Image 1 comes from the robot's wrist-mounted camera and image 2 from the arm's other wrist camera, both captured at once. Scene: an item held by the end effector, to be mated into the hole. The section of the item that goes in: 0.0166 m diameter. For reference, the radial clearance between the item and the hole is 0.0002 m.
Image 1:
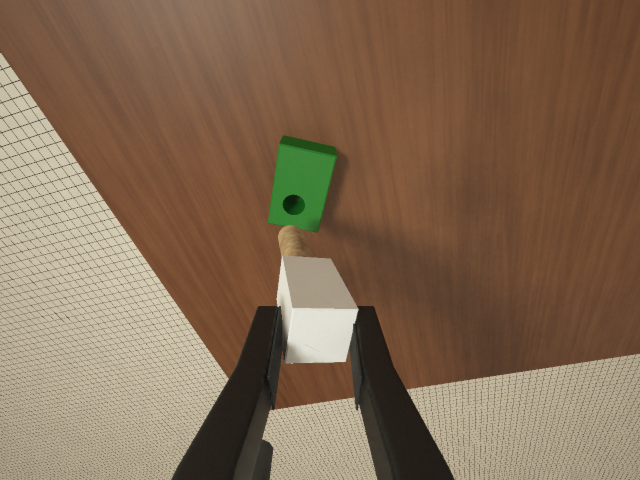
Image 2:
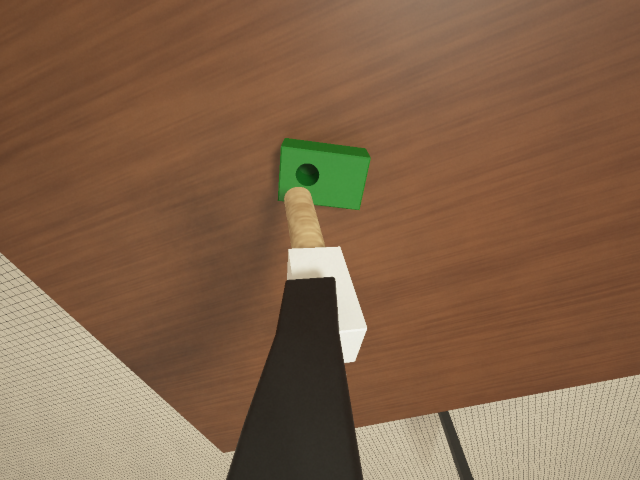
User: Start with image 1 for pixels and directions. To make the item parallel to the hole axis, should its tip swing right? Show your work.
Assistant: Tip at (290, 236)
50 mm back along its center line: (301, 272)
If it were straight, that would be at (282, 287)
The difference has a component of 16.2 px right
At about 2.0 px/mm, that's 16.2 / 2.0 = 8.1 mm
Its rear end leans asin(8.1 / 50) = 9° that way, so its tip points left
=> yes
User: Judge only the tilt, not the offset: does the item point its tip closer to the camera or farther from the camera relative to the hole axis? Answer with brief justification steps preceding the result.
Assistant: Tip at (290, 236)
50 mm back along its center line: (301, 272)
If it were straight, that would be at (282, 287)
The difference has a component of 15.2 px closer to the camera
At about 1.57 px/mm, that's 15.2 / 1.57 = 9.7 mm
Its rear end leans asin(9.7 / 50) = 11° that way, so its tip points farther from the camera
=> farther
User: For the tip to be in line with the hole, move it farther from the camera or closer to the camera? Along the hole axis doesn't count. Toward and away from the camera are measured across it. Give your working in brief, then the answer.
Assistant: Image 1: tip at (290, 236), hole at (293, 205)
Image 2: tip at (297, 198), hole at (307, 174)
Let g be the gap along the axis, d the offset away from image 1's camera, and s the offset to the right in image 1
s ≈ 1.8 mm
In image 1 it looks 20.6 mm out along the axis: 0.42 g + 0.91 d - 0.01 s = 20.6
In image 2 it looks -4.2 mm across the axis (right is positive): -1.0 d + 0.02 s = -4.2
Solving: g = 39.9 mm, d = 4.2 mm
=> closer
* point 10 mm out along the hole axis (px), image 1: (292, 210)
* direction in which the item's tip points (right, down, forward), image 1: [-0.20, -0.36, 0.91]
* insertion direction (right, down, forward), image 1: [0.00, -0.52, 0.86]
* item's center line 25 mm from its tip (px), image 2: (303, 224)
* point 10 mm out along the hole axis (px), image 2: (306, 179)
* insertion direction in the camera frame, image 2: [0.00, -0.52, 0.86]
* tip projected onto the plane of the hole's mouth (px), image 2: (301, 176)
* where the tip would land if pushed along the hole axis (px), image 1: (295, 210)
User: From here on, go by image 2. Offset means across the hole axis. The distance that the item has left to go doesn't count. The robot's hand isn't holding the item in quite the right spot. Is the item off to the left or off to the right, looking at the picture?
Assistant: It's off to the left.
